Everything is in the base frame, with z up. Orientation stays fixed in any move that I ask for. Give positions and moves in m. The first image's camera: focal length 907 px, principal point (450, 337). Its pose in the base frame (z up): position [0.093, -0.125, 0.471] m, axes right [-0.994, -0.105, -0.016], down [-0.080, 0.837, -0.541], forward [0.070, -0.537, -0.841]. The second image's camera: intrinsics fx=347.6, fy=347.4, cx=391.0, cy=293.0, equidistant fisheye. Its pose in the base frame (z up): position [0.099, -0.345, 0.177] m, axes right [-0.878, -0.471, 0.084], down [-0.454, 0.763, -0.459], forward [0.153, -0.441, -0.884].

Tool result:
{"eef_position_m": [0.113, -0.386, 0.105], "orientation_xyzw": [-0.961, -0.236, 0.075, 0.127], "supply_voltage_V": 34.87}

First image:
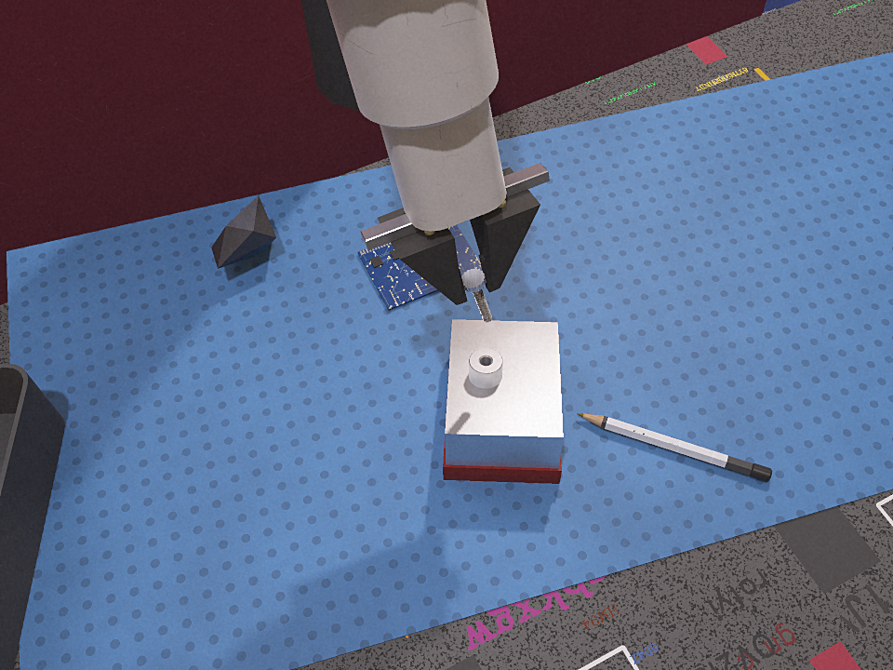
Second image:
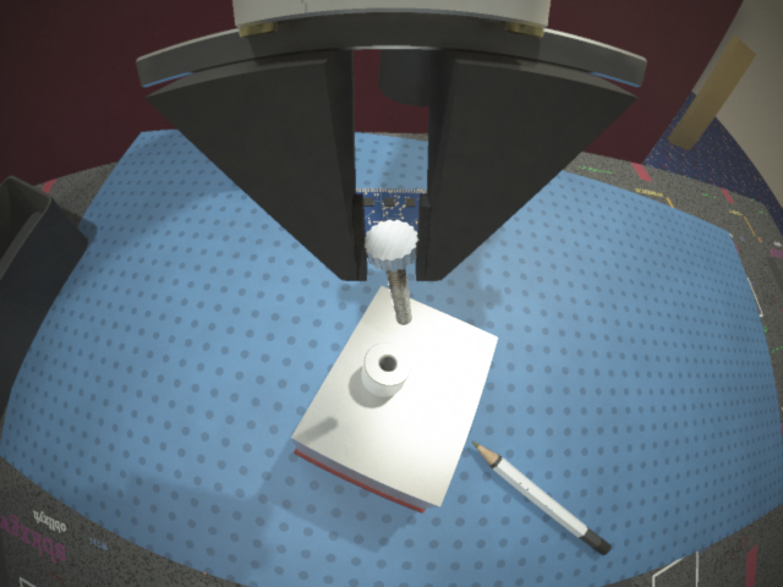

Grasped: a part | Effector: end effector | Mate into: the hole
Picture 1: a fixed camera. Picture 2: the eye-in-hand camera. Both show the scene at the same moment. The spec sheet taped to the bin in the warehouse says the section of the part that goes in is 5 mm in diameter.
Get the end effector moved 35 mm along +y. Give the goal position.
[0.113, -0.351, 0.105]
